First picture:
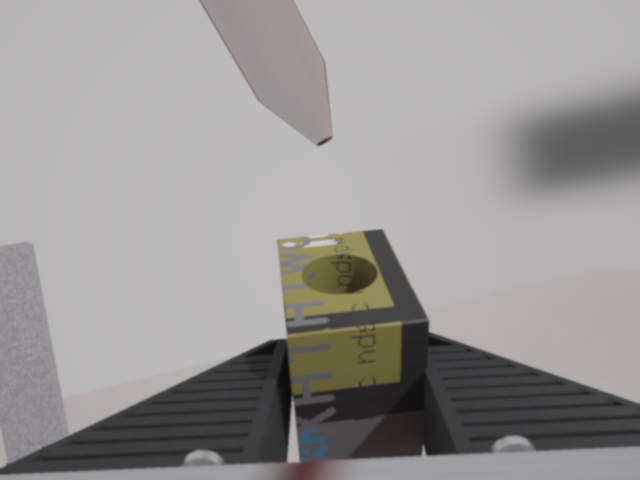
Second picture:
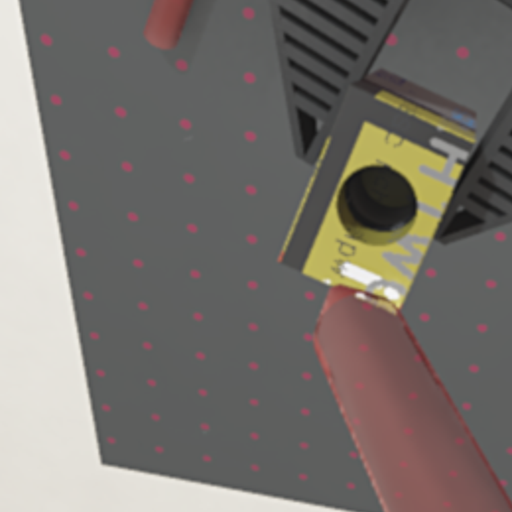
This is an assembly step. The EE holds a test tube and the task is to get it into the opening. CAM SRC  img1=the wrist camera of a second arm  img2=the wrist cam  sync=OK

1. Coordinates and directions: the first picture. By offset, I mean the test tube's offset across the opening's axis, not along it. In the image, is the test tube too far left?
Yes

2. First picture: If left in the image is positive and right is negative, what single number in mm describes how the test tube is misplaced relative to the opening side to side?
+1.6 mm

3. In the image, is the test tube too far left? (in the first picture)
Yes

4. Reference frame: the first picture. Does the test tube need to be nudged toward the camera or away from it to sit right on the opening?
Toward it

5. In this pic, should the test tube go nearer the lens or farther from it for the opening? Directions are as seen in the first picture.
Nearer

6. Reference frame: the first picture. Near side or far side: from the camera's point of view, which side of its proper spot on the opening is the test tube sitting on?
Far side

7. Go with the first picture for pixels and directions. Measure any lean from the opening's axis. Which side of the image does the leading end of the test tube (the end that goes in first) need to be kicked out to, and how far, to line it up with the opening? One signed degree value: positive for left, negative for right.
25.8°

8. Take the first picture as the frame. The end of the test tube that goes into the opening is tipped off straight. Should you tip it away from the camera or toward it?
away

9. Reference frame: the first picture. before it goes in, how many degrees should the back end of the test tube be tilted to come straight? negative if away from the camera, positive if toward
+2.7°

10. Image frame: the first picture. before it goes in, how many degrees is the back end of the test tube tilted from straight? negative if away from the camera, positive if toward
-2.7°
